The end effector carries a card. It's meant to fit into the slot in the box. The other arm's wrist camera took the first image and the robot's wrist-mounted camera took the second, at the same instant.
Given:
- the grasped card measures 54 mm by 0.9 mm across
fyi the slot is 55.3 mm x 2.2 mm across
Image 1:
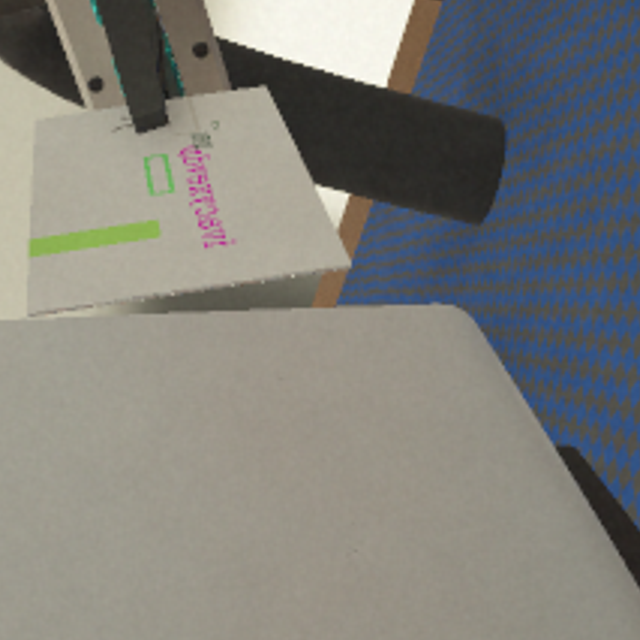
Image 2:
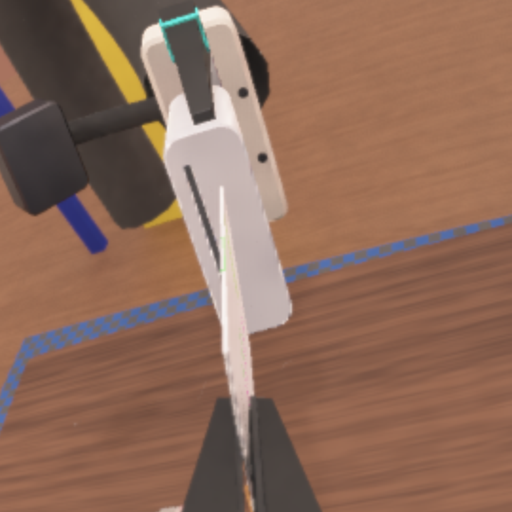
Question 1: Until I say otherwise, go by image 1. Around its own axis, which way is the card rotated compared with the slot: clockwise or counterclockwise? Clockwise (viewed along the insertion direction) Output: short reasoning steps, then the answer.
Across its tip, its midline runs from [35, 314] to [344, 268]
Matched to the slot, that would run from [32, 296] to [343, 286]
So it's rolled about 8° clockwise
=> Clockwise
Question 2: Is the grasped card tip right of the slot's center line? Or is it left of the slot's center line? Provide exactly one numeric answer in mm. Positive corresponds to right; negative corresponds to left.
-1.9
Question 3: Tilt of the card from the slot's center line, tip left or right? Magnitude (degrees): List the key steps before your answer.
Tip at [190, 290]
50 mm back along its center line: [164, 166]
If it were straight, that would be at [163, 174]
The difference has a component of 2.9 px right
At about 4.95 px/mm, that's 2.9 / 4.95 = 0.6 mm
Its tail end leans asin(0.6 / 50) = 1° that way, so its tip points left
=> Left, 1°
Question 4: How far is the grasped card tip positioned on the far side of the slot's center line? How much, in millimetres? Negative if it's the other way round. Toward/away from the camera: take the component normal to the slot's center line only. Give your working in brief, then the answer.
Image 1: tip at [190, 290], slot at [217, 349]
Image 2: tip at [236, 272], slot at [212, 243]
Let g be the gap along the axis, d the offset away from image 1's camera, and s the offset to the right in image 1
s ≈ -1.9 mm
In image 1 it looks 10.3 mm out along the axis: 0.53 g - 0.85 d - 0.01 s = 10.3
In image 2 it looks 6.0 mm across the axis (right is positive): 1.0 d - 0.01 s = 6.0
Solving: g = 29.0 mm, d = 6.0 mm
=> +6.0
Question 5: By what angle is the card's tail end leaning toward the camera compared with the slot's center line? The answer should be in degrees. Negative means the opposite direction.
+2
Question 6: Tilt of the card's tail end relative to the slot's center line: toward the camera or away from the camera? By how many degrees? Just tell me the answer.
Toward, 2°
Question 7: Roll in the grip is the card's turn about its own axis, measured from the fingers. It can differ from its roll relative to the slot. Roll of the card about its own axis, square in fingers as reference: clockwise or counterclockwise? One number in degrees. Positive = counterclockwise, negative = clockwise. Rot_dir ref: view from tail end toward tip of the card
+11
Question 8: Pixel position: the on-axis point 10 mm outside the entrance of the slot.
[208, 313]
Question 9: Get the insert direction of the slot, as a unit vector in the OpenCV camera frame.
[0.12, 0.53, -0.84]
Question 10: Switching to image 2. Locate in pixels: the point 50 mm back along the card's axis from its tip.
[241, 366]
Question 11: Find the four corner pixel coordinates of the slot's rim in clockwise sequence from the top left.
[183, 168], [190, 166], [238, 311], [233, 313]
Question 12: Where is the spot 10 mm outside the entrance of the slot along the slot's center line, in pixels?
[213, 254]
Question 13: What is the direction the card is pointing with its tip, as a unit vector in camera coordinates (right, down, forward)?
[0.00, -0.54, 0.84]
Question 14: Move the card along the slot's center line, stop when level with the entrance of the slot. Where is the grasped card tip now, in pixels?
[230, 236]
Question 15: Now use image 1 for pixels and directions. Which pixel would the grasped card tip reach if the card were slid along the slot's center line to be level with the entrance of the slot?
[213, 388]
